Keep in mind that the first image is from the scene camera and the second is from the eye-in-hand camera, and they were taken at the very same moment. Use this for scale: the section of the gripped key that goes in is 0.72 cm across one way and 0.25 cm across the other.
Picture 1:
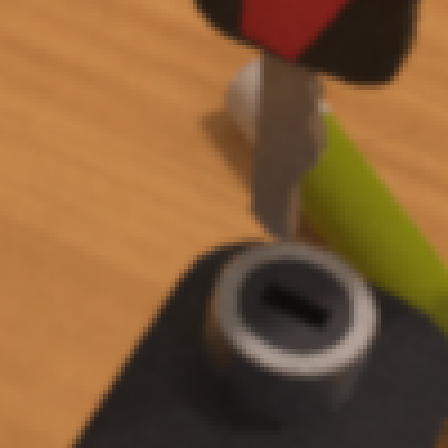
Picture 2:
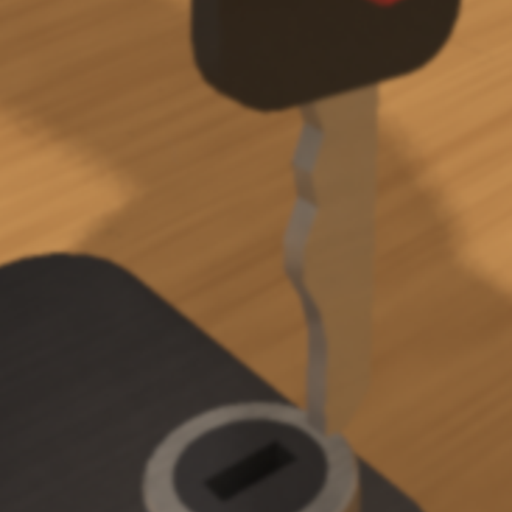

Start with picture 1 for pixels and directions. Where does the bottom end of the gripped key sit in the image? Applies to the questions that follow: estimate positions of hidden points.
(282, 232)

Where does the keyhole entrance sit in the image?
(295, 306)

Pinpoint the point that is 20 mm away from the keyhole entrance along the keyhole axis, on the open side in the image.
(334, 194)

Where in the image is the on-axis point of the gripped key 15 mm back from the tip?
(290, 145)

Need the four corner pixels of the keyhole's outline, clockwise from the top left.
(270, 281), (333, 312), (321, 331), (257, 300)

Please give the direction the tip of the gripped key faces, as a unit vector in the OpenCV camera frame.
[0.07, 0.54, 0.84]

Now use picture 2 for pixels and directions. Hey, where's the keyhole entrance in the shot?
(250, 471)

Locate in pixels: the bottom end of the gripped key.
(326, 426)

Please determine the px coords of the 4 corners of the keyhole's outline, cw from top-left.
(201, 482), (276, 440), (298, 459), (223, 503)

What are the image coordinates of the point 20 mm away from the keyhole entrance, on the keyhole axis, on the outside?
(232, 275)

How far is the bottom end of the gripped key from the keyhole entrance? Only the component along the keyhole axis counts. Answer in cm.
0.50 cm

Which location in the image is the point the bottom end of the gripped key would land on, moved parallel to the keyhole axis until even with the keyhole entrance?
(329, 472)

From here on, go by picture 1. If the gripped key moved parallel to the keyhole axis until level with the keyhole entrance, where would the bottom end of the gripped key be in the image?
(273, 259)

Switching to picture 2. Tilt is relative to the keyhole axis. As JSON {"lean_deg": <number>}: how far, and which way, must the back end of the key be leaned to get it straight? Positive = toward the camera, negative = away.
{"lean_deg": 7}

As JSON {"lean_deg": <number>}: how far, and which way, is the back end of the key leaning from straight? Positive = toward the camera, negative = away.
{"lean_deg": -7}

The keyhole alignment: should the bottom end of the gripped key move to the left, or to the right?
Left

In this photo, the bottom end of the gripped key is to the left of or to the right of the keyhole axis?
Right

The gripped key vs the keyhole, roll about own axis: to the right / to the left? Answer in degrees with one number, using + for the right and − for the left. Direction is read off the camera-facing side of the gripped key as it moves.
0

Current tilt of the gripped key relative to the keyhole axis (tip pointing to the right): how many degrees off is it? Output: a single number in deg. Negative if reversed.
-4

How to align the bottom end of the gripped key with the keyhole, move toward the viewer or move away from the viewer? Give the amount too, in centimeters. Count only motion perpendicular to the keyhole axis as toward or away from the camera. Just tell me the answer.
0.10 cm away

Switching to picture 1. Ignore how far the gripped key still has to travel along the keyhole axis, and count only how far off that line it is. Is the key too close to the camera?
No.

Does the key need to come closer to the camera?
Yes.
